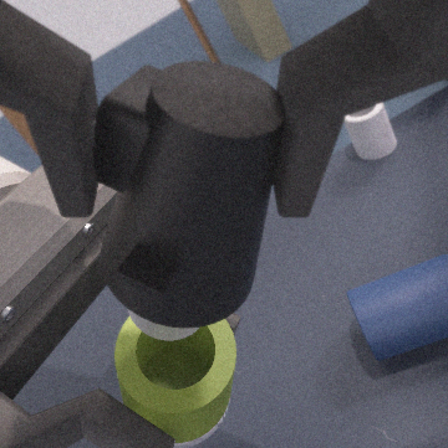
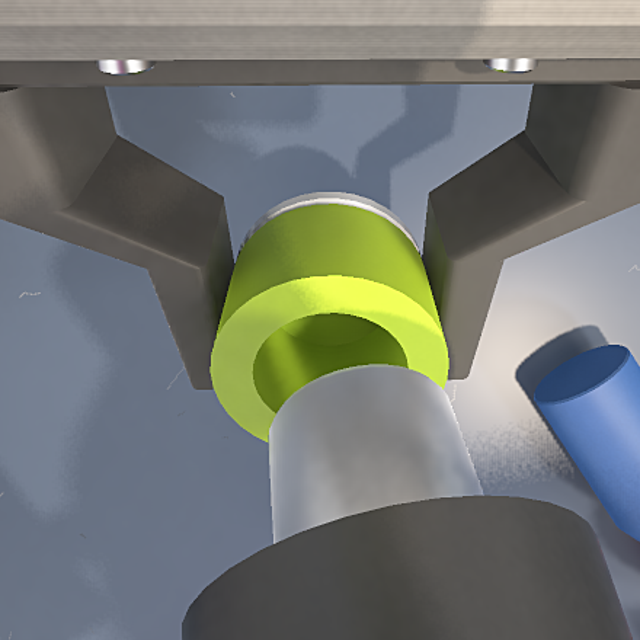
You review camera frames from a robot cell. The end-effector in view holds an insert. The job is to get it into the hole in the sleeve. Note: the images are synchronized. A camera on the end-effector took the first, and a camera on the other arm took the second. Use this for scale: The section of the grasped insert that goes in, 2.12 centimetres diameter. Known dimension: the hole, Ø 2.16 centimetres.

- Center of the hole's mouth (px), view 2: [331, 375]
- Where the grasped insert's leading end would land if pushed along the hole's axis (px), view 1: [168, 330]
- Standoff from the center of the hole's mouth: 13.2 mm
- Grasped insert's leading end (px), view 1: [166, 304]
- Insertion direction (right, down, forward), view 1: [-0.02, 0.76, 0.65]
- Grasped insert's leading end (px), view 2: [360, 423]
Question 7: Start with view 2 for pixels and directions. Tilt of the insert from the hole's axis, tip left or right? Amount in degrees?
Left, 7 degrees
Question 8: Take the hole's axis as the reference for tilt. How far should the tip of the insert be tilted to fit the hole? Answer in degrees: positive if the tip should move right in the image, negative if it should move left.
+7°
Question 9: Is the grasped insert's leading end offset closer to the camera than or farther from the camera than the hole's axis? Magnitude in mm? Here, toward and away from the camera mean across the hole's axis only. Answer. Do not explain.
Closer, 4.5 mm
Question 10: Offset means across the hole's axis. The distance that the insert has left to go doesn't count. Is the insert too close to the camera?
Yes.
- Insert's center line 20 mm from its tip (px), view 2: [398, 610]
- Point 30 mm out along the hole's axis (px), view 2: [333, 592]
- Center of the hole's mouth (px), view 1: [175, 348]
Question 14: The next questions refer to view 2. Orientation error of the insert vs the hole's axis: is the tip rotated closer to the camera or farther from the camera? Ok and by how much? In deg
Closer, 7 degrees
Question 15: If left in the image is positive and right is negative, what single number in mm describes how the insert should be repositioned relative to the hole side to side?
+3.5 mm
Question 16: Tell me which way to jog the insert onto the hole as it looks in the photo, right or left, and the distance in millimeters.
Left, 3.5 millimeters
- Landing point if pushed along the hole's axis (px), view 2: [355, 349]
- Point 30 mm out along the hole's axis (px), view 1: [174, 285]
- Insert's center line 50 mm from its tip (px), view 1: [203, 160]
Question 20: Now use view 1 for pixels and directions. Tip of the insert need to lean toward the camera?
No
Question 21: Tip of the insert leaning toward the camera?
Yes
